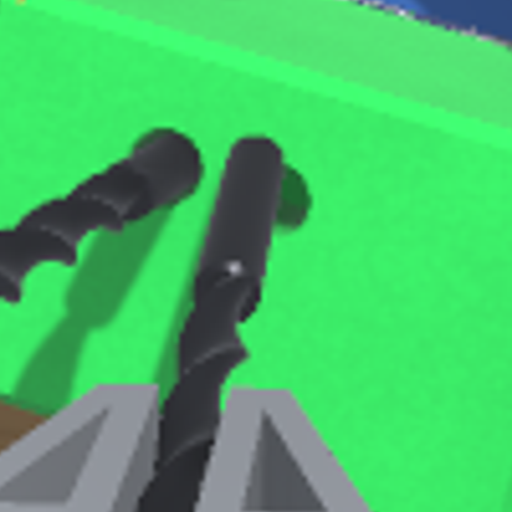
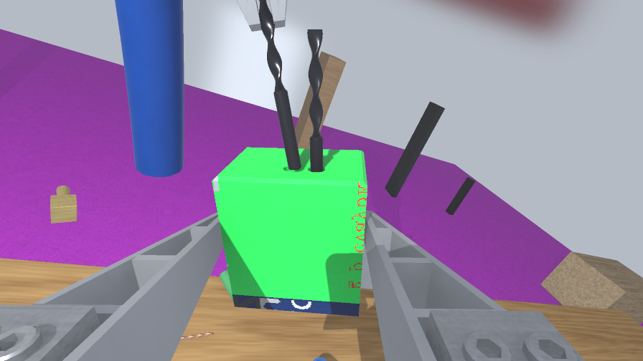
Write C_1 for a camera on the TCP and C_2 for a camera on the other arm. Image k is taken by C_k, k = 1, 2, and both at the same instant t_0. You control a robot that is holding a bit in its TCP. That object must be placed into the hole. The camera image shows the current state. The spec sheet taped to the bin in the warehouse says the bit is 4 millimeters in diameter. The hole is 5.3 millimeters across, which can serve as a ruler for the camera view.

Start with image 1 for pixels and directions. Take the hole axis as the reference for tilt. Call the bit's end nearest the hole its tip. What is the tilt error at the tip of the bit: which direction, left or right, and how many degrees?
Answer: Left, 7°
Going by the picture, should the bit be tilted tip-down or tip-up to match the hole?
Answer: tip-down
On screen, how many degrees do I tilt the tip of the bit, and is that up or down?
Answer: 11°, down
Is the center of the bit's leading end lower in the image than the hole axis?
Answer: No
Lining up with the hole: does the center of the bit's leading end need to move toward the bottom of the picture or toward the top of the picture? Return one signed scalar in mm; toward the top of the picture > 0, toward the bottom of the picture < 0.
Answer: -3.0
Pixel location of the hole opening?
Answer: (270, 201)
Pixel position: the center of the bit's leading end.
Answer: (256, 160)
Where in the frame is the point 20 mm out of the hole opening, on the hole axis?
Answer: (202, 258)
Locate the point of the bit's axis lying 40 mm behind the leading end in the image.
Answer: (195, 431)
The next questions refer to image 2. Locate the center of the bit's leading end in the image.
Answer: (295, 168)
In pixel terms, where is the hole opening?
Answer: (292, 168)
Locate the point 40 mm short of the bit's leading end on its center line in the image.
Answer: (267, 26)
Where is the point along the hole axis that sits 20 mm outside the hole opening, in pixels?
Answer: (288, 103)
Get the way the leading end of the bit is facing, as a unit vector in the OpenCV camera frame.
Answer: [0.16, 0.95, 0.25]
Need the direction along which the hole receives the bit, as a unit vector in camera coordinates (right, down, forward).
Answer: [0.00, 0.91, 0.42]
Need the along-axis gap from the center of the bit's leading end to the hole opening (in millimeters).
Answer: 0.9 mm
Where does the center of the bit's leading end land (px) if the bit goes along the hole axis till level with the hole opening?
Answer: (295, 171)
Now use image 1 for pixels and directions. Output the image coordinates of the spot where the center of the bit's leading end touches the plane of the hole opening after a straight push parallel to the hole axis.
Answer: (259, 158)
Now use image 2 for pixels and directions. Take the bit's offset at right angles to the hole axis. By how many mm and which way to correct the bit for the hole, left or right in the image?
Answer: 1.0 mm left
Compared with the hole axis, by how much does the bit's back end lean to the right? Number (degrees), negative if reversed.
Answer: -8
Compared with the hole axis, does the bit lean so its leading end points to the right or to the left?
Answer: Right
